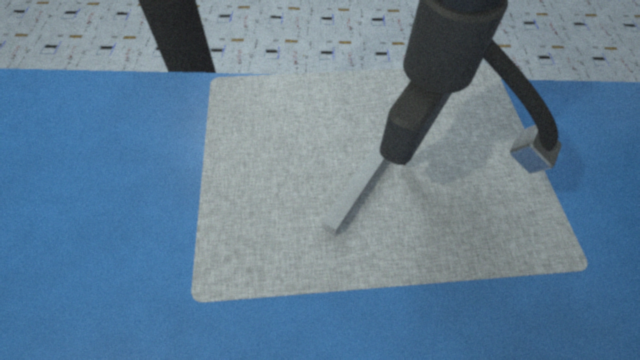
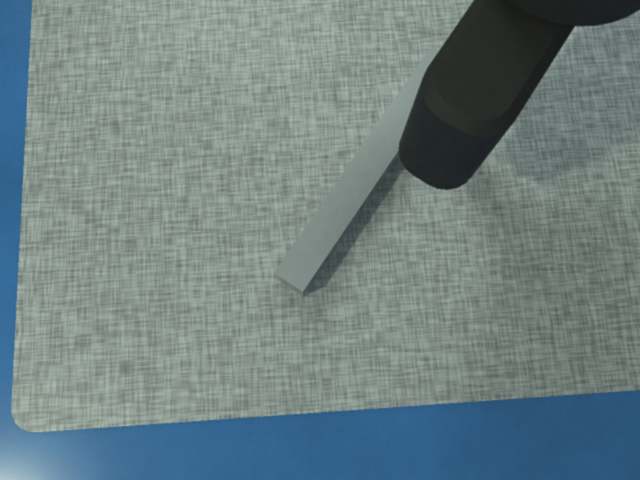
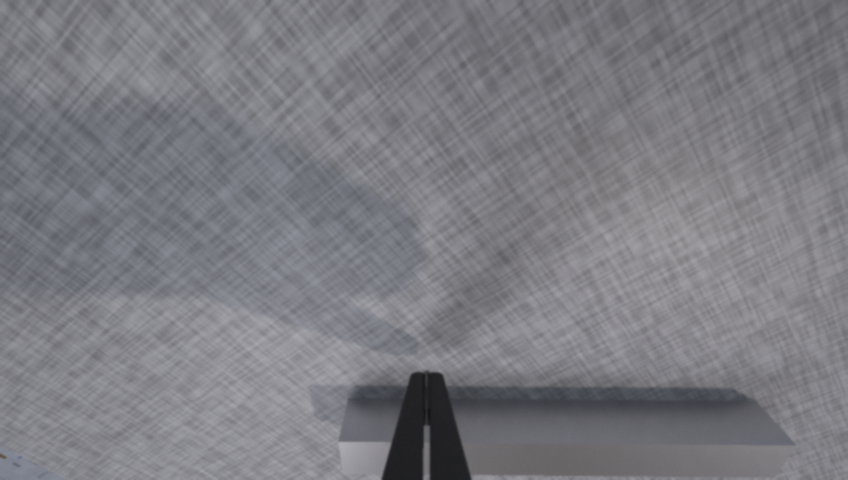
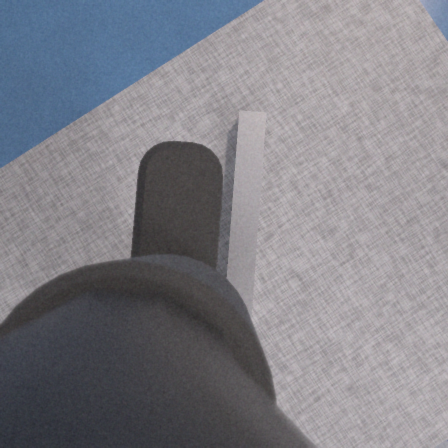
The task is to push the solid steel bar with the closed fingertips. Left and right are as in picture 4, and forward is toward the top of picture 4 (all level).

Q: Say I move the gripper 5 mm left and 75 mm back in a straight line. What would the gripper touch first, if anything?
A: Nothing
